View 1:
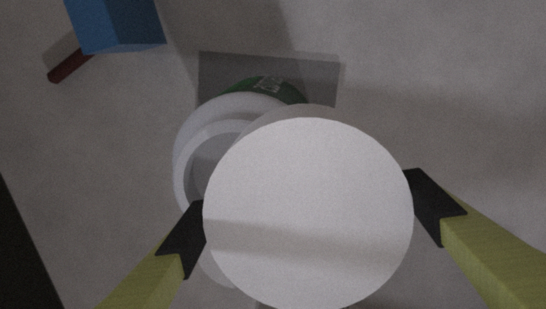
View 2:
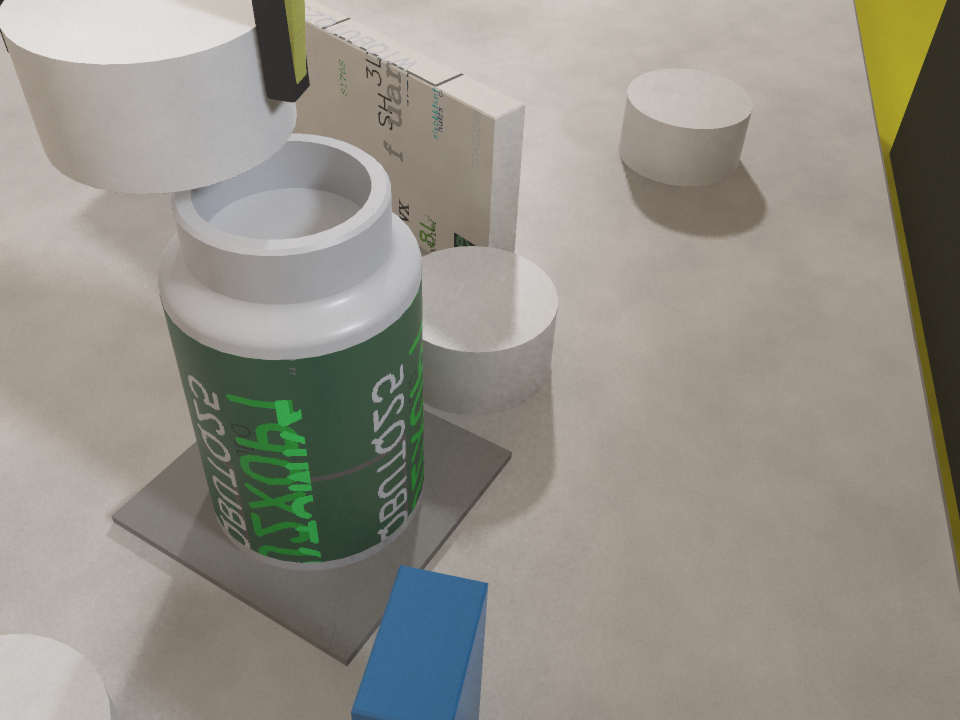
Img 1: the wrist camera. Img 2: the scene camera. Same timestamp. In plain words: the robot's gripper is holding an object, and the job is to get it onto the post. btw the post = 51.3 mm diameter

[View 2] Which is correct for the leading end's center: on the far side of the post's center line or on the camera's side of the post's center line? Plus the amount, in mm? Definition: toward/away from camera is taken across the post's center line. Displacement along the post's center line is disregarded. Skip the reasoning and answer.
far side, 13.8 mm
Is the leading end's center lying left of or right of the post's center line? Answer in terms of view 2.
left
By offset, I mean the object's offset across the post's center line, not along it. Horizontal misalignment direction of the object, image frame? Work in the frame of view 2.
left
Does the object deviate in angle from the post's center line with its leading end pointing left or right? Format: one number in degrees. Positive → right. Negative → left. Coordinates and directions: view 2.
2
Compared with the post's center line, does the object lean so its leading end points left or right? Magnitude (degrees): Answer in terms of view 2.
right, 2 deg
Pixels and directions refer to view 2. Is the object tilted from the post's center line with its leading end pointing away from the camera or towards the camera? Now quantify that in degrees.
away, 1 deg
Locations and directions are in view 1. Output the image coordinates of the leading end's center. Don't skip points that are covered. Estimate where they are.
[304, 185]
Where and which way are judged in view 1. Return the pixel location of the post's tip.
[237, 185]
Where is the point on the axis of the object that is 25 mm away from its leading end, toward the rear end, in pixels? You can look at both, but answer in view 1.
[305, 214]
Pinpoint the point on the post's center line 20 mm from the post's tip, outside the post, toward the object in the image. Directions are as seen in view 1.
[227, 206]
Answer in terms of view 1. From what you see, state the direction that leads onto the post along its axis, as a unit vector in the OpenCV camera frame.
[0.07, -0.28, 0.96]
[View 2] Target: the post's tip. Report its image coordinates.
[282, 186]
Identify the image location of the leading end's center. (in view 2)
[172, 123]
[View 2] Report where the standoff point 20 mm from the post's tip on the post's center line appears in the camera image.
[272, 110]
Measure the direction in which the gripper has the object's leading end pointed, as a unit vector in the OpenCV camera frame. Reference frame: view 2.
[-0.01, 0.71, 0.70]
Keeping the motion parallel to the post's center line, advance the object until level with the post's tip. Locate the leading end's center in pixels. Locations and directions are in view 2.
[181, 167]
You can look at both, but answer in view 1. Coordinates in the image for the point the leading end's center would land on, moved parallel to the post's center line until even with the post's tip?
[304, 174]
